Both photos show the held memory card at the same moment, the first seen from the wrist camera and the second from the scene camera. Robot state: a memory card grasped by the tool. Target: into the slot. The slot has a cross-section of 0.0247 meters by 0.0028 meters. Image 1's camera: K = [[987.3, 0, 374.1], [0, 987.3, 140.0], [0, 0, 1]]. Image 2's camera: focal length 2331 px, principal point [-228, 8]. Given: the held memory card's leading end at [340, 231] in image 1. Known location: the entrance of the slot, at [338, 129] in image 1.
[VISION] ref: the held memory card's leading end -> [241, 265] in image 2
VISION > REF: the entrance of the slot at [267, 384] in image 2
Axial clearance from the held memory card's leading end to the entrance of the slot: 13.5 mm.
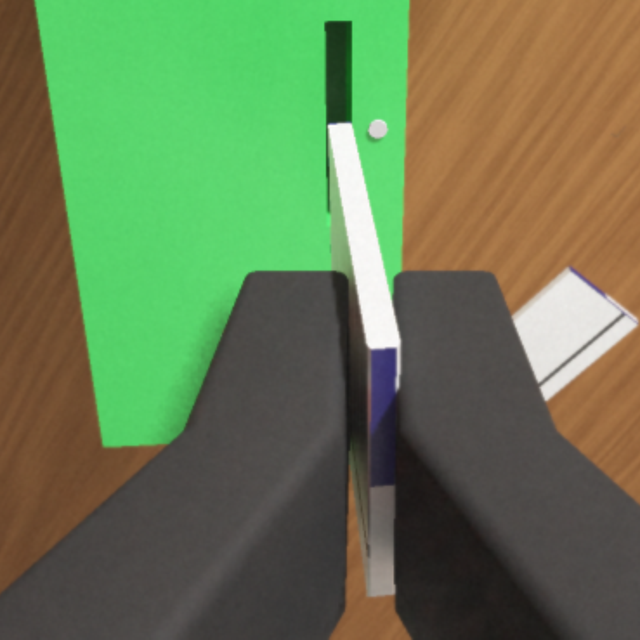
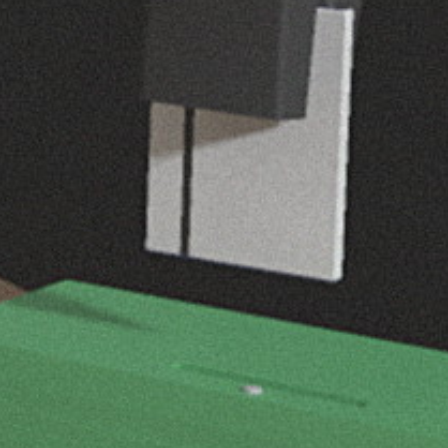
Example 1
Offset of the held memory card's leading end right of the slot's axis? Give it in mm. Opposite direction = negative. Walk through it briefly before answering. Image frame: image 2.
Leading end at [241, 265], slot at [267, 384]
Gap along the axis ≈ 13.5 mm
Pushed straight in, it lands at [234, 376]
Its miss has a component of 33.3 px left
Scale that way ≈ 8.56 px/mm
Offset = 33.3 / 8.56 = 3.9 mm
Answer: -3.9
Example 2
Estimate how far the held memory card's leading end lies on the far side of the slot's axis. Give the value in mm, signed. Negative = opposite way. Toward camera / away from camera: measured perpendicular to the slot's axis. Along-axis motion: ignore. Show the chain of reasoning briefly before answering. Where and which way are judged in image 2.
Image 2: leading end at [241, 265], slot at [267, 384]
Image 1: leading end at [340, 231], slot at [338, 129]
Let g be the gap along the axis, d the offset away from image 2's camera, and s the offset to the right in image 2
s ≈ -3.9 mm
In image 2 it looks 13.6 mm out along the axis: 0.97 g + 0.26 d = 13.6
In image 1 it looks -0.9 mm across the axis (right is positive): -0.95 d - 0.33 s = -0.9
Solving: g = 13.4 mm, d = 2.3 mm
Answer: 2.3
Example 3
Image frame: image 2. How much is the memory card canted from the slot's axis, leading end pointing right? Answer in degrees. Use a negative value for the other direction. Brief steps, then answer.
Leading end at [241, 265]
10 mm back along its center line: [244, 184]
If it were straight, that would be at [246, 183]
The difference has a component of 1.8 px left
At about 8.59 px/mm, that's 1.8 / 8.59 = 0.2 mm
Its rear end leans asin(0.2 / 10) = 1° that way, so its leading end points right
Answer: 1
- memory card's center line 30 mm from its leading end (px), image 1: [379, 459]
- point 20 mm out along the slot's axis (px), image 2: [278, 218]
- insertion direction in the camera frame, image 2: [-0.04, 0.99, 0.12]
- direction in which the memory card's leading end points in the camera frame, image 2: [-0.01, 0.99, 0.15]
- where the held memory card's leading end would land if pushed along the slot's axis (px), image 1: [334, 165]
